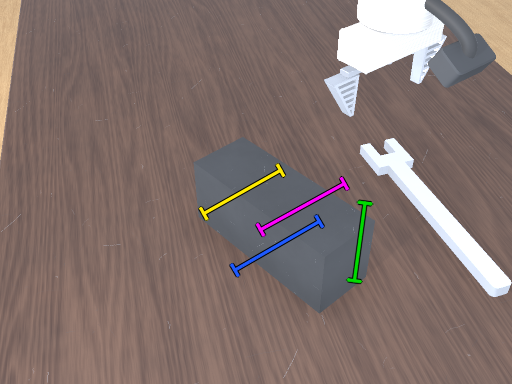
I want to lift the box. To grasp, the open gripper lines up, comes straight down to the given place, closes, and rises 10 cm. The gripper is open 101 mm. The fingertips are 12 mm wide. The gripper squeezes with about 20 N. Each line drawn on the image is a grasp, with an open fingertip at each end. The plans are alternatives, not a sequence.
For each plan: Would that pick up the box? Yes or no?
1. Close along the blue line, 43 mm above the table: No
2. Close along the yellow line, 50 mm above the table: Yes
